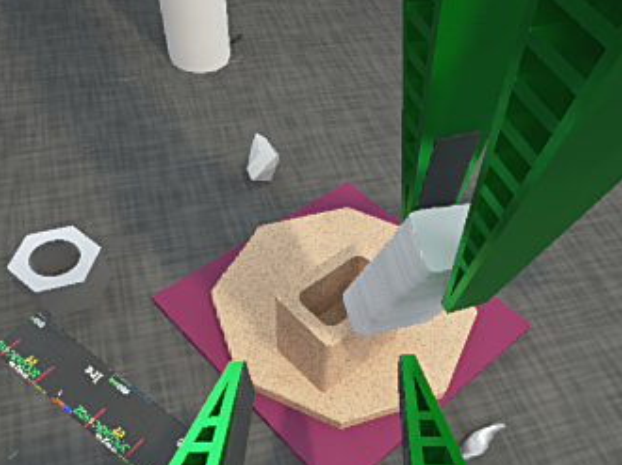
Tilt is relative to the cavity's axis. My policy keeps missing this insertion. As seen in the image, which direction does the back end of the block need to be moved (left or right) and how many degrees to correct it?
Left, 16 degrees
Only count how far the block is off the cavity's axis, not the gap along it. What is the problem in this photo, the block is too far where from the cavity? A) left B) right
B
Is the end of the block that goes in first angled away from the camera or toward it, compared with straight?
away
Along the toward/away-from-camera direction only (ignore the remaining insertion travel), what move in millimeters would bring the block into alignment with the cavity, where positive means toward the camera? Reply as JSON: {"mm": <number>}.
{"mm": -12.3}
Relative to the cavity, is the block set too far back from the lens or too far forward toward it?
Too far forward toward the lens, 12.3 mm.
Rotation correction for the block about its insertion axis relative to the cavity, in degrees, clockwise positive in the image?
-22
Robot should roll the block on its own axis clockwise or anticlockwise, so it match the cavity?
anticlockwise
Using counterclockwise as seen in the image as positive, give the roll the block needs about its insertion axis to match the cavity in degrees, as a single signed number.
22
